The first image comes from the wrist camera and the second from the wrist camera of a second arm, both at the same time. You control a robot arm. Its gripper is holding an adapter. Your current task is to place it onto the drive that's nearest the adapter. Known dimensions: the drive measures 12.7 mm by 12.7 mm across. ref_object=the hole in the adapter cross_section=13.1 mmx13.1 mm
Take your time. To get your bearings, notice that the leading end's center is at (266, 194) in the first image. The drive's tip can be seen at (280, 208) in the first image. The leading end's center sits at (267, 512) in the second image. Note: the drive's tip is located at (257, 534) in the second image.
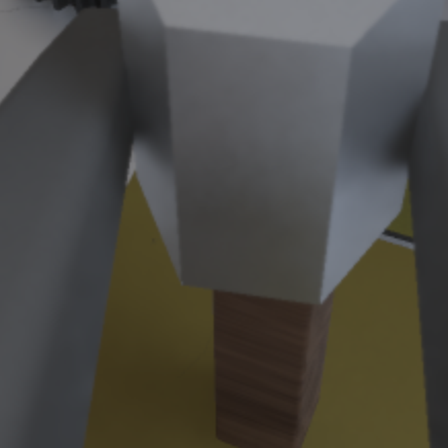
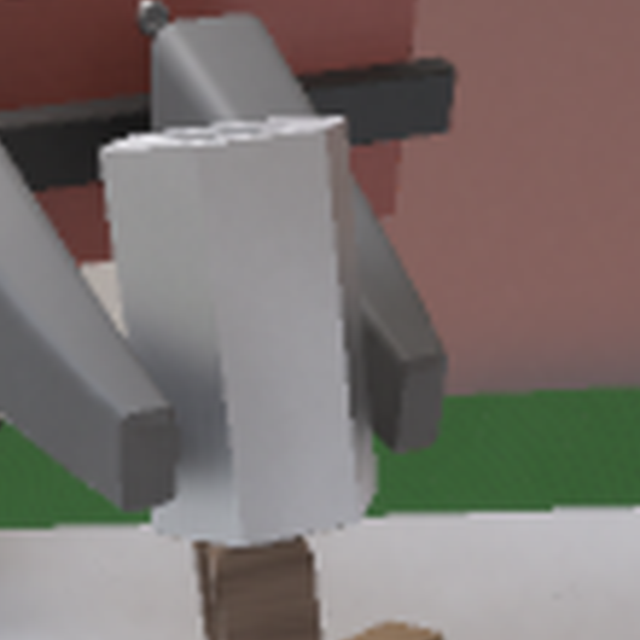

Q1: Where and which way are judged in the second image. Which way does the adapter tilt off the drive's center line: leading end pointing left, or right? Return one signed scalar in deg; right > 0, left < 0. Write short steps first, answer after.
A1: Leading end at (267, 512)
30 mm back along its center line: (240, 267)
If it were straight, that would be at (240, 267)
The difference has a component of 0.0 px left
At about 8.41 px/mm, that's 0.0 / 8.41 = 0.0 mm
Its back end leans asin(0.0 / 30) = 0° that way
=> 0
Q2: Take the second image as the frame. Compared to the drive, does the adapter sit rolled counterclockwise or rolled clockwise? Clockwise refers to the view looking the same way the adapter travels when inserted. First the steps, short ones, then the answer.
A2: Across its leading end, its midline runs from (161, 533) to (370, 492)
Matched to the drive, that would run from (157, 527) to (376, 498)
So it's rolled about 12° counterclockwise
=> counterclockwise
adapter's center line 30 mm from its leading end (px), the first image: (273, 28)
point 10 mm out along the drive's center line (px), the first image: (283, 160)
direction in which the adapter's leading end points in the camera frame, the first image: [0.05, 0.56, 0.82]
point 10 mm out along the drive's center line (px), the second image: (248, 457)
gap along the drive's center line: 2.6 mm
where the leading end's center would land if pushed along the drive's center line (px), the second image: (269, 532)
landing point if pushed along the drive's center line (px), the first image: (266, 206)
